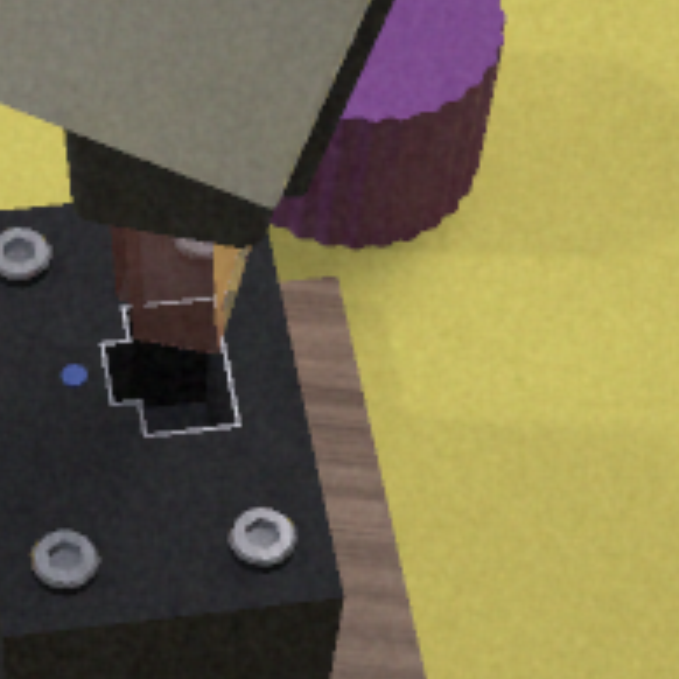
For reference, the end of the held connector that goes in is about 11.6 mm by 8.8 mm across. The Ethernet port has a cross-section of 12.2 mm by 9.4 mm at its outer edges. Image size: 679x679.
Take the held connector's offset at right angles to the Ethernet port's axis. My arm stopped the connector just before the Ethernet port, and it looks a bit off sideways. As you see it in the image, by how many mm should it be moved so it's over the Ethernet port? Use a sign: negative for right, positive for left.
+1 mm
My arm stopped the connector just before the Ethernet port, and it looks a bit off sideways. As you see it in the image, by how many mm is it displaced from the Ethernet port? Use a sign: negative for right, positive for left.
-1 mm
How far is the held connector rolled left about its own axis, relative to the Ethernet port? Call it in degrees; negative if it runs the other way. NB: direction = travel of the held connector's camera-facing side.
+23
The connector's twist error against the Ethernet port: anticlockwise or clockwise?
The twist error is clockwise.
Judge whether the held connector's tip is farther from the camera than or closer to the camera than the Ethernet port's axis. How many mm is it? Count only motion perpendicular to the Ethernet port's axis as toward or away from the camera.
0 mm
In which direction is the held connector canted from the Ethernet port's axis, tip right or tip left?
Right
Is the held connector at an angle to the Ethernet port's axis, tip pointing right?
Yes
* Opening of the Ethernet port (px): [180, 366]
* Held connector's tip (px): [194, 289]
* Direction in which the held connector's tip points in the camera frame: [0.06, 0.52, 0.85]
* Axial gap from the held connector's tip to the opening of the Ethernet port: 10 mm
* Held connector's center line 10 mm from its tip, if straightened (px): [199, 209]
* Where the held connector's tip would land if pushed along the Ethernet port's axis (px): [189, 365]
